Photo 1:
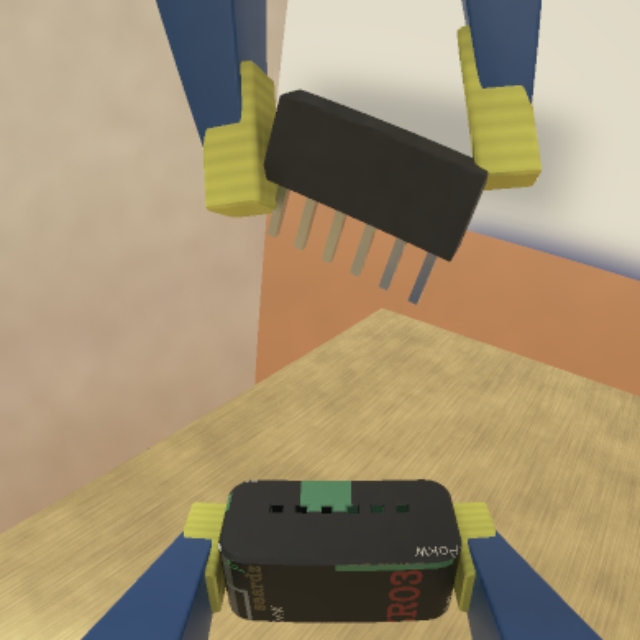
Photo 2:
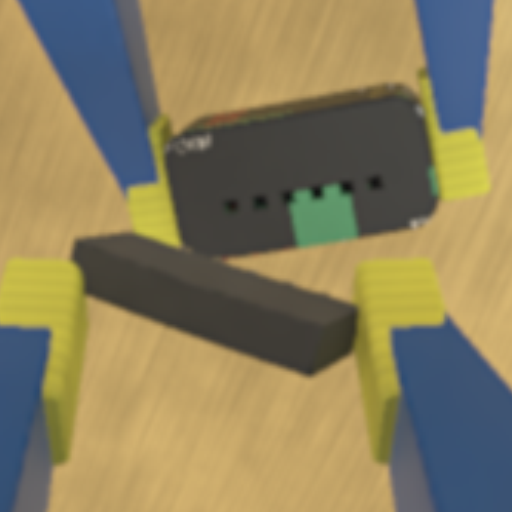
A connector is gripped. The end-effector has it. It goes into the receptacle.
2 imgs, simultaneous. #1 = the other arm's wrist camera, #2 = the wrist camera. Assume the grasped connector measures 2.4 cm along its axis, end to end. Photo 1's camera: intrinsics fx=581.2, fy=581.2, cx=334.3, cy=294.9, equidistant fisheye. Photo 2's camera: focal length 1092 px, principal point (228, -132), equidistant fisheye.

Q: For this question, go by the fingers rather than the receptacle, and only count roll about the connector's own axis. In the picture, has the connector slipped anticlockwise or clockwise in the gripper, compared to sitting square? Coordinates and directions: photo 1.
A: clockwise
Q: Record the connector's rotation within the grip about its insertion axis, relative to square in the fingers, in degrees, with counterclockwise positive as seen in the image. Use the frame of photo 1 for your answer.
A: -14.6°
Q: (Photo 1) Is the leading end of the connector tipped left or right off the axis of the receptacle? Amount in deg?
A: 15.2 degrees left
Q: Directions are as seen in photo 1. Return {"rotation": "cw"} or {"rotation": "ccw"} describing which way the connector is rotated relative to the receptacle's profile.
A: {"rotation": "cw"}
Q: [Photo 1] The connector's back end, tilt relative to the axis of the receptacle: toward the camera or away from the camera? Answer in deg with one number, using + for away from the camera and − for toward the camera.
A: -12.2
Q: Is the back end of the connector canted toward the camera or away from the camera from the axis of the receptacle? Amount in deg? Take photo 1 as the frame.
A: 12.2 degrees toward
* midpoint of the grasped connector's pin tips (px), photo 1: (341, 266)
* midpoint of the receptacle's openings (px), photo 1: (339, 508)
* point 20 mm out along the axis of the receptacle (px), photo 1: (340, 428)
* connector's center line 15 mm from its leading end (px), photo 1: (368, 182)
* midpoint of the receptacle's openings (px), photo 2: (302, 195)
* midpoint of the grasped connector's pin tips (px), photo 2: (271, 281)
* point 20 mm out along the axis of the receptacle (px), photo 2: (292, 223)
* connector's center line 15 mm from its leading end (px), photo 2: (220, 296)
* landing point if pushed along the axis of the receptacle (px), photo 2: (302, 195)
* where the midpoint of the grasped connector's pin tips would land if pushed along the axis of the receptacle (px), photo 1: (339, 508)
